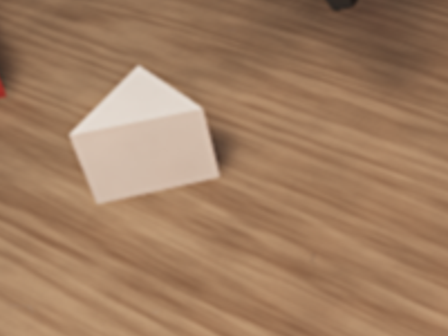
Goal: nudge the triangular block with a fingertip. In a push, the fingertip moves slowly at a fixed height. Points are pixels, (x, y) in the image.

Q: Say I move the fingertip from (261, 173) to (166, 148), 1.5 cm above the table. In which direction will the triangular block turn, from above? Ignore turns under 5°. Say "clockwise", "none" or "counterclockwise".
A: counterclockwise
